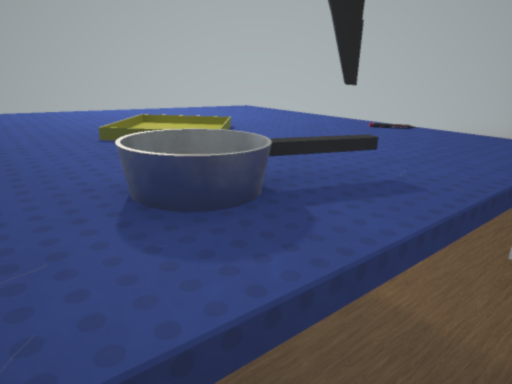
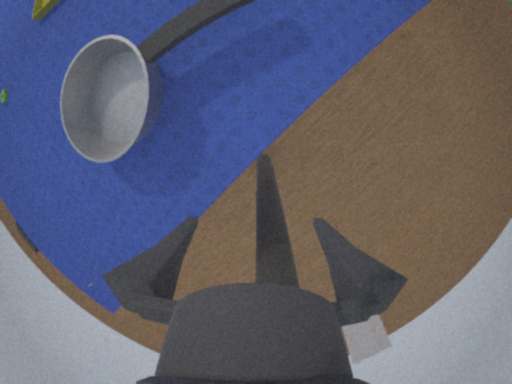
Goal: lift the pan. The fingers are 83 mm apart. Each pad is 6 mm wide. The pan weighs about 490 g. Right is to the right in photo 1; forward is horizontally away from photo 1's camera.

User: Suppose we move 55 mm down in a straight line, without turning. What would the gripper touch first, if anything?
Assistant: Nothing
